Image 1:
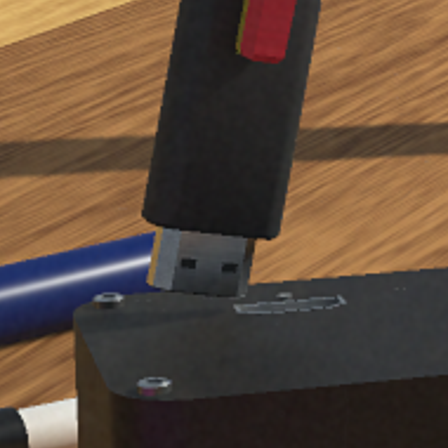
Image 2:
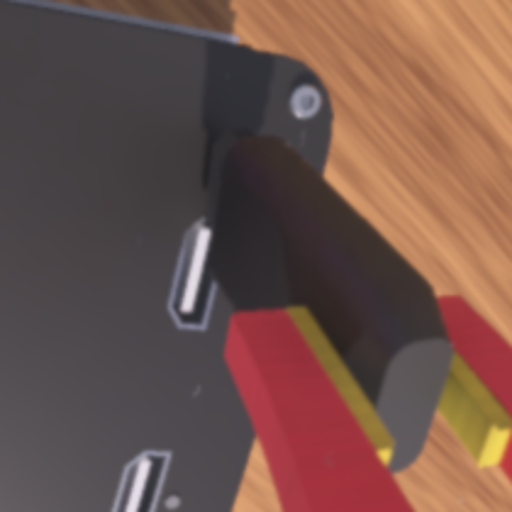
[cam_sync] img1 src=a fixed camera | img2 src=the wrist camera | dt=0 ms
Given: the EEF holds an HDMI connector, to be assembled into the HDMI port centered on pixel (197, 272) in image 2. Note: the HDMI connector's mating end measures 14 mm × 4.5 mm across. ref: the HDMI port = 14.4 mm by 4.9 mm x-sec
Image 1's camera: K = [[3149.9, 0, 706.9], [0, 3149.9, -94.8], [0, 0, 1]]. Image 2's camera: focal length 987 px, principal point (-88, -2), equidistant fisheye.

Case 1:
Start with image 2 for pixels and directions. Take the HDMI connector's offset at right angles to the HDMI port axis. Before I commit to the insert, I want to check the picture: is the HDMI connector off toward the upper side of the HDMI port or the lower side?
It's off toward the upper side in the picture.
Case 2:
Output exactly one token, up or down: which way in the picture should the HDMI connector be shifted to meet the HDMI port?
down
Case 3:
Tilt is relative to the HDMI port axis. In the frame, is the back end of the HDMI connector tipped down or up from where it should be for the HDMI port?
down
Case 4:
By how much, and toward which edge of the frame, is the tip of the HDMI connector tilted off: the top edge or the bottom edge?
12.9° toward the top edge
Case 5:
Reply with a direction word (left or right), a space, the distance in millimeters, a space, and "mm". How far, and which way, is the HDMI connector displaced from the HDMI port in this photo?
right 1.7 mm
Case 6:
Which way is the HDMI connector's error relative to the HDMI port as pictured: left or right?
Right
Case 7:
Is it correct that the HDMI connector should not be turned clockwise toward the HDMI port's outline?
No
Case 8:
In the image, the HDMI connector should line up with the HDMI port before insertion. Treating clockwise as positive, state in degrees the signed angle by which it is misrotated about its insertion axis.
-9.9°
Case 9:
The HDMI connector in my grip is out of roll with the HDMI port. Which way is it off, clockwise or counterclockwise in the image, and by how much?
Counterclockwise, by 9.9°.
